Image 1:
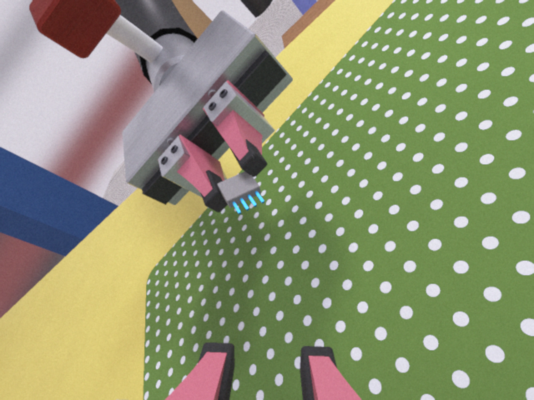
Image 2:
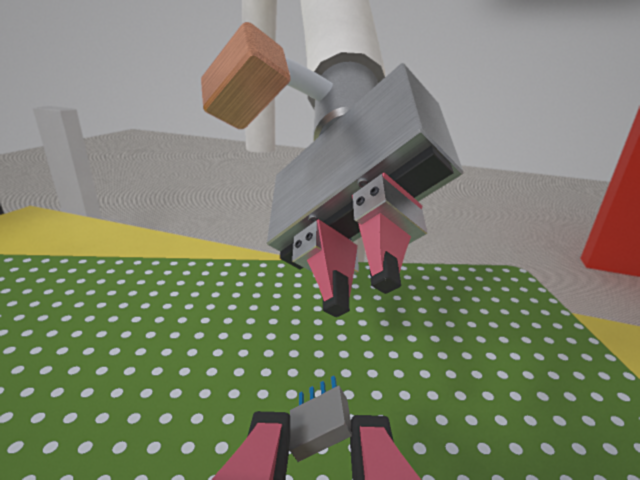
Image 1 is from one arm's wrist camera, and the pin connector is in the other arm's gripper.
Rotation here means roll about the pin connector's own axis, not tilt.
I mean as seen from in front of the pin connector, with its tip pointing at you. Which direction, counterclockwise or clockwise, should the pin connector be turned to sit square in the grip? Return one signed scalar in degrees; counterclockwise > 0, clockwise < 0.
30.3

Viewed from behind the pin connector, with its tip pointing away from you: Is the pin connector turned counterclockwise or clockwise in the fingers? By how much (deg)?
30.3 deg counterclockwise
